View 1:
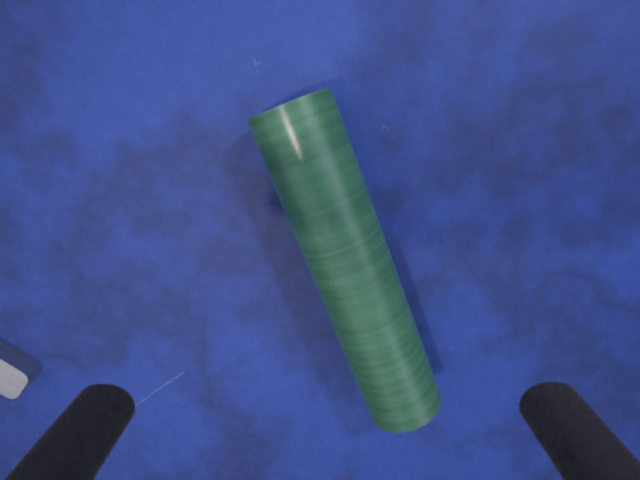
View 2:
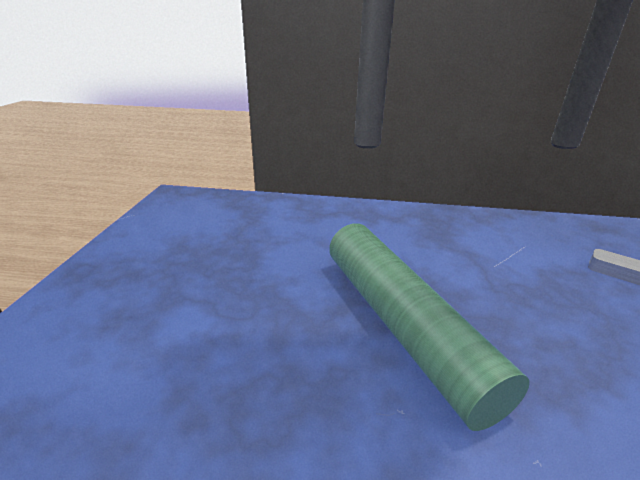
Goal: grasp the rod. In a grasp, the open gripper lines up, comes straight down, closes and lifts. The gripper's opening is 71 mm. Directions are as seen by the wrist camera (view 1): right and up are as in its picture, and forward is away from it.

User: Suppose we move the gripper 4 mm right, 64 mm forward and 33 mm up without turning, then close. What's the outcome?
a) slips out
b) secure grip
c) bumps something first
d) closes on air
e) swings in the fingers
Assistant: d

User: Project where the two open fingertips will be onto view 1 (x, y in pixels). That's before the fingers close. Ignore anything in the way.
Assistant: (231, 231) and (442, 229)
